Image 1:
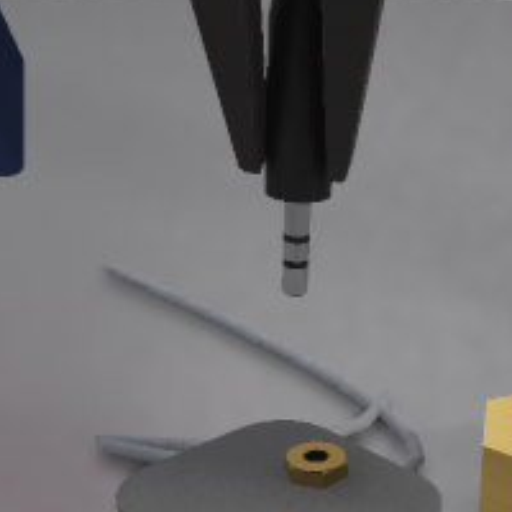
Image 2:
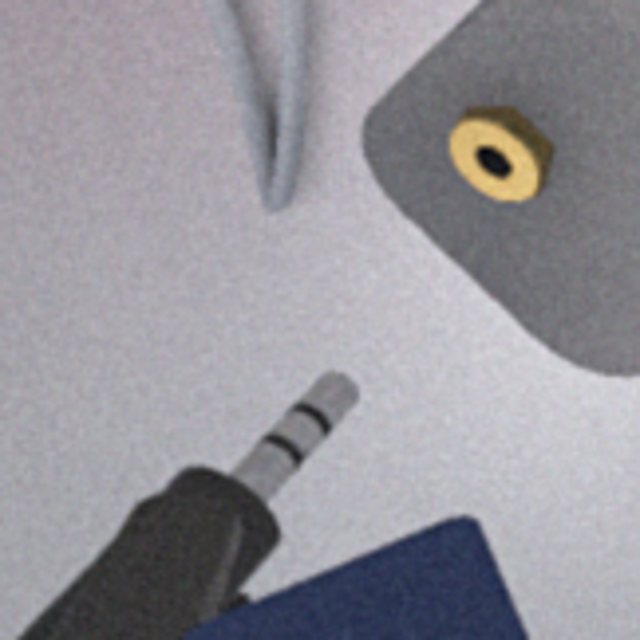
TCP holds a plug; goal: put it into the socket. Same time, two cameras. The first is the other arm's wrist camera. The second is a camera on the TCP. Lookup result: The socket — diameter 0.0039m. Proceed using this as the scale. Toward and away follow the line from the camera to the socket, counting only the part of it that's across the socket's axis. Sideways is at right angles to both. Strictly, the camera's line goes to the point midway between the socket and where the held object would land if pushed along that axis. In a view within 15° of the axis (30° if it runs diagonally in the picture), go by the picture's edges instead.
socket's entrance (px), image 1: (316,456)
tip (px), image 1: (294,293)
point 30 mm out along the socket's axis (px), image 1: (312,263)
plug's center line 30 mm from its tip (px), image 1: (302,65)
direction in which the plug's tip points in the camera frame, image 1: [-0.06, 0.88, 0.48]
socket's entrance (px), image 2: (494,162)
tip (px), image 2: (344,384)
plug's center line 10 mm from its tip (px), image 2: (263,471)
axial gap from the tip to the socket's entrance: 2.63 cm
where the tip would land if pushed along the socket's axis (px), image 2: (513,186)
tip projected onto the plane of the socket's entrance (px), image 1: (299,461)

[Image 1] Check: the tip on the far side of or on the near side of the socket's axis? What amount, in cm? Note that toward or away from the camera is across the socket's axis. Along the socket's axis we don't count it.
near side, 0.15 cm

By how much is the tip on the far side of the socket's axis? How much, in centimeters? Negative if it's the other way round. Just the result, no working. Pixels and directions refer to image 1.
-0.15

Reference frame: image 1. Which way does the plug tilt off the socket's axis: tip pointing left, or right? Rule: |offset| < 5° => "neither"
neither
